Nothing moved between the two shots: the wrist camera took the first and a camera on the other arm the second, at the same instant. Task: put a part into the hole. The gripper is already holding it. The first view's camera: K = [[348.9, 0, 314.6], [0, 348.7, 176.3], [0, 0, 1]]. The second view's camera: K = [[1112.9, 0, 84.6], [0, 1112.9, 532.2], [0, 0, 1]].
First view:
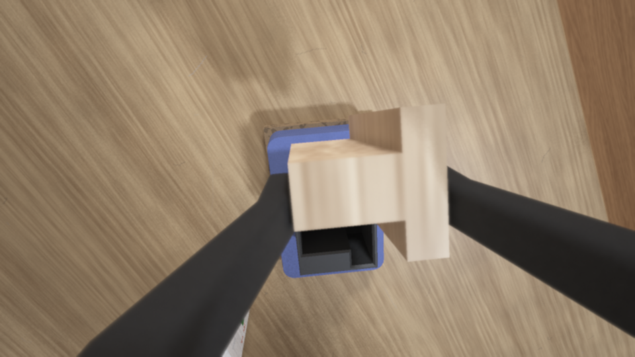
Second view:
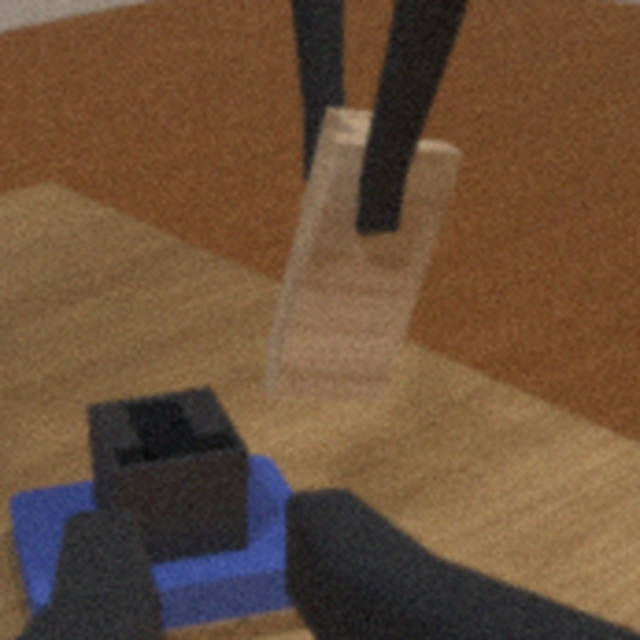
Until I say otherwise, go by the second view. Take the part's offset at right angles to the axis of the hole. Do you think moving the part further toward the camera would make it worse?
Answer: No

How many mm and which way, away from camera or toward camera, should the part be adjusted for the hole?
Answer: 13 mm toward the camera.

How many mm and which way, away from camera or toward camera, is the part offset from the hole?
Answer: 13 mm away from the camera.

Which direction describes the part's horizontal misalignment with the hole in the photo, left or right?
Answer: Right

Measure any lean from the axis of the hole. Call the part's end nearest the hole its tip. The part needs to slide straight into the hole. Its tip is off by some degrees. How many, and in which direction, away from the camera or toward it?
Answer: 2 degrees, toward the camera.

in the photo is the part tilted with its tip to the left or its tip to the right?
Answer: left
